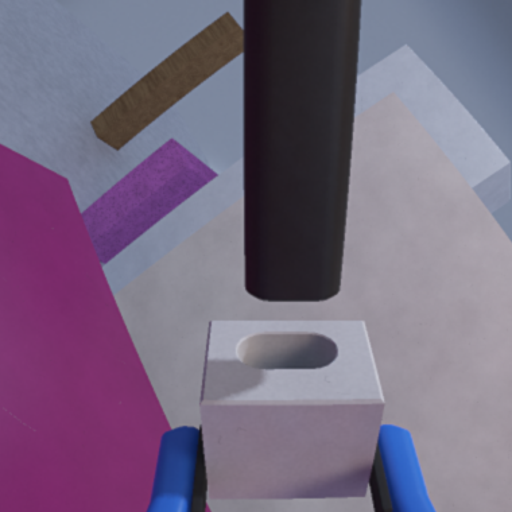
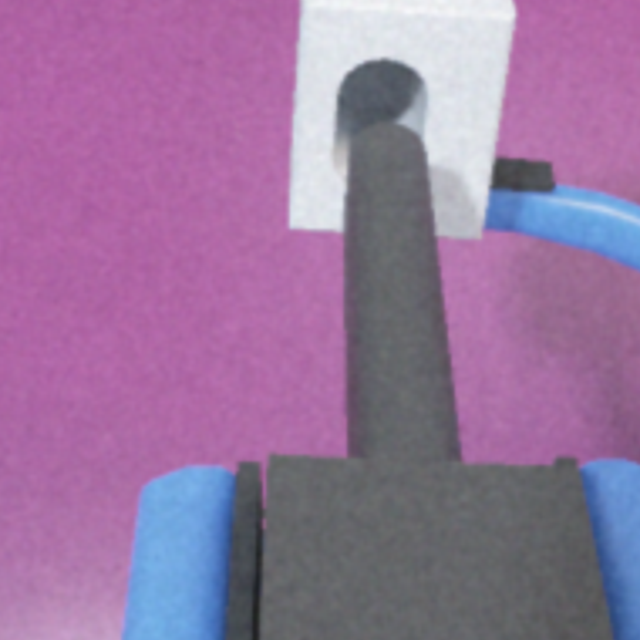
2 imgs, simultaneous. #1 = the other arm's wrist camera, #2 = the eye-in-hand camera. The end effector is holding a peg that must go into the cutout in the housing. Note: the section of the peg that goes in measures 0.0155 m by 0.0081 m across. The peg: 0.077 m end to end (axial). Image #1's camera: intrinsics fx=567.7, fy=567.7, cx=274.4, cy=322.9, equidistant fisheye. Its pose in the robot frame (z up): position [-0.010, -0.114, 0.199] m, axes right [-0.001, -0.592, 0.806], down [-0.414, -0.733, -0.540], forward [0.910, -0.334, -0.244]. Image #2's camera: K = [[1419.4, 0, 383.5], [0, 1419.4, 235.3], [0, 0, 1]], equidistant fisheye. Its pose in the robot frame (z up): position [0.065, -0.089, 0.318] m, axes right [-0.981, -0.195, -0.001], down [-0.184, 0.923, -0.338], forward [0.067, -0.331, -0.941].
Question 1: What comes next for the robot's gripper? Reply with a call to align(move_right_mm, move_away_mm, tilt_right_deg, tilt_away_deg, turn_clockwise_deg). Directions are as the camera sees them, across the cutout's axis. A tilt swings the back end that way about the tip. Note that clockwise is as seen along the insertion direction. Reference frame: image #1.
align(-0.5, 0.0, 0, 0, 0)
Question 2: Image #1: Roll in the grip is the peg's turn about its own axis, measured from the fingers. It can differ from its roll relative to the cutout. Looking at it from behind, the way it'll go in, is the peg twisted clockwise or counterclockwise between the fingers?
clockwise
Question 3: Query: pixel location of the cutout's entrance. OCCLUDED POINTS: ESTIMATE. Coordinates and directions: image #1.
(287, 349)
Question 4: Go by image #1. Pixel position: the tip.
(292, 291)
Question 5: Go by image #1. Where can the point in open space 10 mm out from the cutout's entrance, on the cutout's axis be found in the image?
(288, 301)
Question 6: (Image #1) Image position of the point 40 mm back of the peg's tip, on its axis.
(301, 38)
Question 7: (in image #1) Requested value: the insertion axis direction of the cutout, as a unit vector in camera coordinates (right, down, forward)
[-0.02, 0.81, 0.58]
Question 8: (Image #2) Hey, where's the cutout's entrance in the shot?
(379, 129)
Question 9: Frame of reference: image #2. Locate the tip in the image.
(383, 182)
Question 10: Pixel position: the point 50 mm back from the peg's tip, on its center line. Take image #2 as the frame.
(406, 528)
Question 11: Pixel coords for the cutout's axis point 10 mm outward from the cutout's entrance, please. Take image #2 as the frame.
(382, 176)
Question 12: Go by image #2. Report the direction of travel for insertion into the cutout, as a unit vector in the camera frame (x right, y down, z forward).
[-0.03, -0.55, 0.83]
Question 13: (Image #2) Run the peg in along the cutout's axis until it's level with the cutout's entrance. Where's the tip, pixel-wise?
(380, 125)
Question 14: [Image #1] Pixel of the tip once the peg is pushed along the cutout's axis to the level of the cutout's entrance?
(290, 349)
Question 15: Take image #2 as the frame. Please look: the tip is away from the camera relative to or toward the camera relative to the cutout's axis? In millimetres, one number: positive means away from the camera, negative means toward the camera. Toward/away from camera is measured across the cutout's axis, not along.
-1
